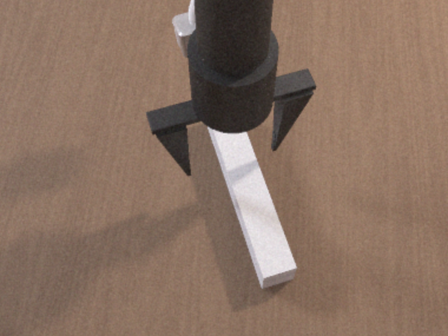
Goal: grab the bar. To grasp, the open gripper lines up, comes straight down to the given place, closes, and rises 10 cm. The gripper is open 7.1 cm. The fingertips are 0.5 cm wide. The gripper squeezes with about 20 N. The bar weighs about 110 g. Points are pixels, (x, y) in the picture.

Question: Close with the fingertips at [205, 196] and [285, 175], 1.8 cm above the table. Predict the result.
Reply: It's held firmly, and lifts cleanly.
